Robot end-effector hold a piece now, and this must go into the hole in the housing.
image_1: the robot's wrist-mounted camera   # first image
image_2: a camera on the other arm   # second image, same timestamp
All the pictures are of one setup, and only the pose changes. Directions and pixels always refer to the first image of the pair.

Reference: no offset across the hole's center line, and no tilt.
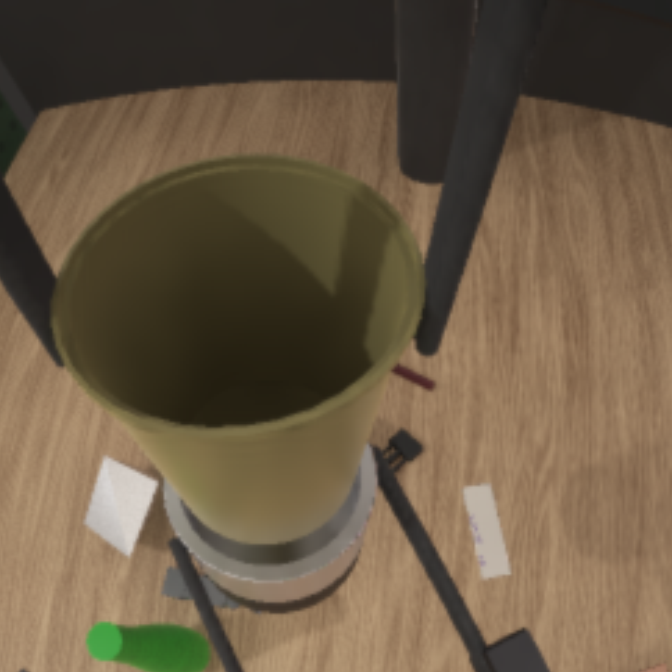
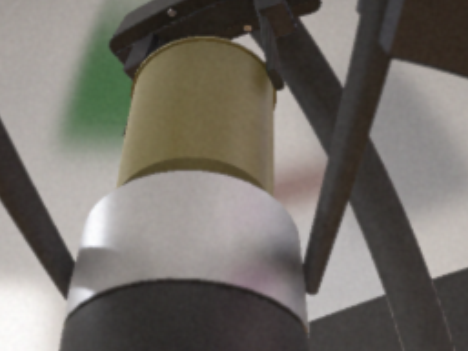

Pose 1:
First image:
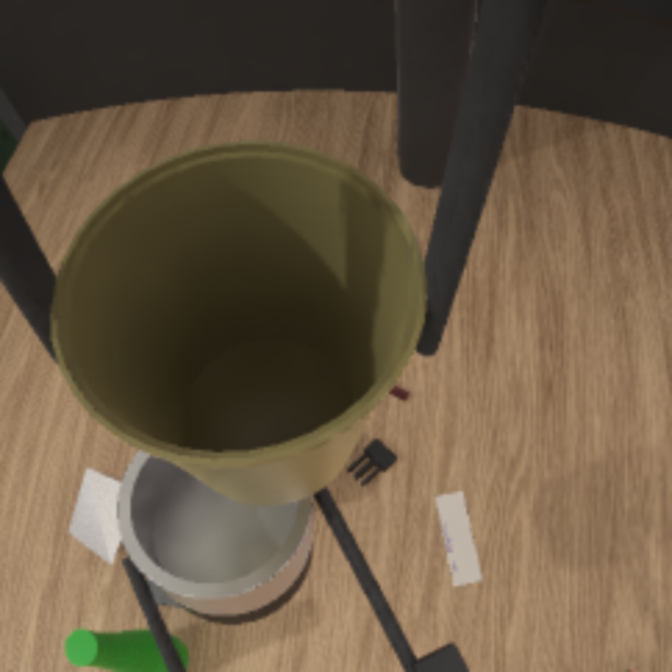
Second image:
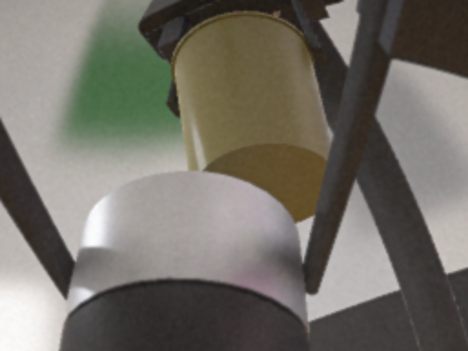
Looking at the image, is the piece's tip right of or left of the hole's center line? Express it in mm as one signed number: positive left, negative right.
-21.9

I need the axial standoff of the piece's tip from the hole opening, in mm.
28.6 mm
